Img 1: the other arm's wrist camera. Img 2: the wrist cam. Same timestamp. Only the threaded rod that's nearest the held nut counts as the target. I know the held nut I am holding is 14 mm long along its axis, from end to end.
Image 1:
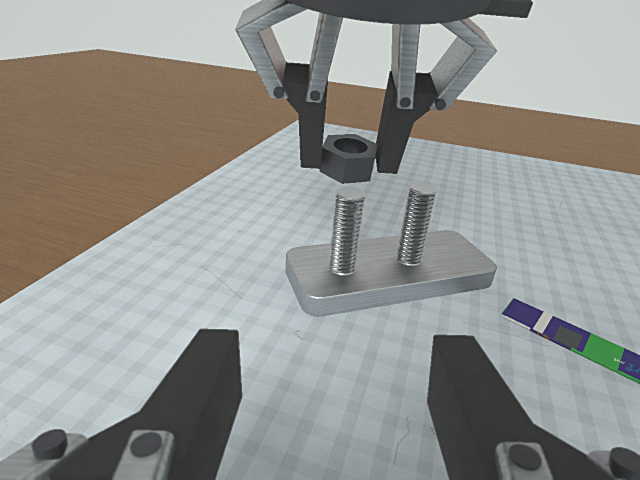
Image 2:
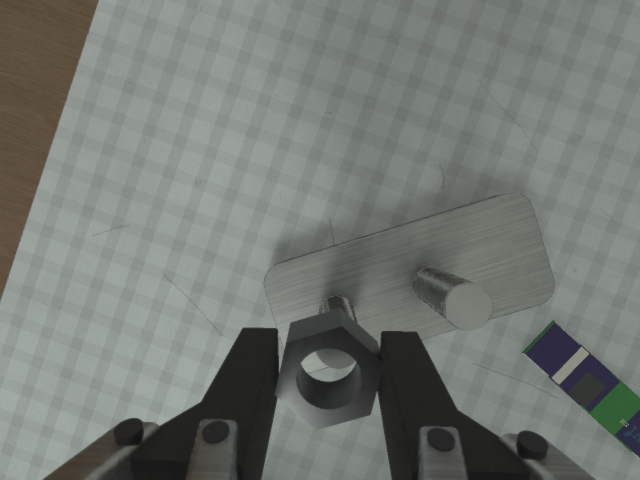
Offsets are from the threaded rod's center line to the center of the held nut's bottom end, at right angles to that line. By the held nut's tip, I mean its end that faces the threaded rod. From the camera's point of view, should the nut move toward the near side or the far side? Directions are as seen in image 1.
Toward the near side.

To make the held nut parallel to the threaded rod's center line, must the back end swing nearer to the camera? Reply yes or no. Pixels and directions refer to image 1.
No

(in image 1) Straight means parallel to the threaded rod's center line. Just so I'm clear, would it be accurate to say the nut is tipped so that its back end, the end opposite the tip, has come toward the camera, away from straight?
Yes

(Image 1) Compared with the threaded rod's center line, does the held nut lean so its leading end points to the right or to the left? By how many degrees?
Left, 2°

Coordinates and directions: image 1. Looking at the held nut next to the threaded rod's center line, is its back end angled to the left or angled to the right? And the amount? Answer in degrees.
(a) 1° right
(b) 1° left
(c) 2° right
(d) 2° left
c

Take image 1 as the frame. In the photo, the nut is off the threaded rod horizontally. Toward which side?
The left side
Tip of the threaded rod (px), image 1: (350, 192)
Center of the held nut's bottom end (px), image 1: (346, 170)
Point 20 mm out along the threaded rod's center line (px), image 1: (355, 155)
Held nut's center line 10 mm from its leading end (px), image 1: (349, 152)
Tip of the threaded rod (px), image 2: (338, 346)
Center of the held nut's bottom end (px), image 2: (328, 354)
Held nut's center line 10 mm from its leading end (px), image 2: (328, 372)
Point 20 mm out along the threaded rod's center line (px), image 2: (339, 369)
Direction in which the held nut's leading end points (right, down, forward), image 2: [0.01, -0.17, 0.99]
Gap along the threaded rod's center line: 11.7 mm
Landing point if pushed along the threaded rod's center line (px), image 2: (328, 342)
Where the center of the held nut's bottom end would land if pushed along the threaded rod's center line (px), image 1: (344, 191)
